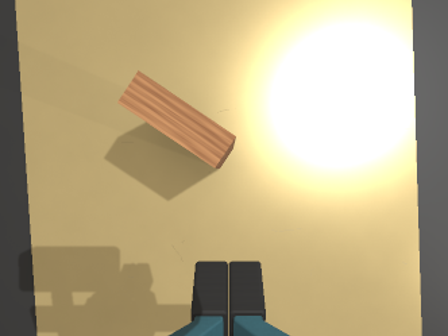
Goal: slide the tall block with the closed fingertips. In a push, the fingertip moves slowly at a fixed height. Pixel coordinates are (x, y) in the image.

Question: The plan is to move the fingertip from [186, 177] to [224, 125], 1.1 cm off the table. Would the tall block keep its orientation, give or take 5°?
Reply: No
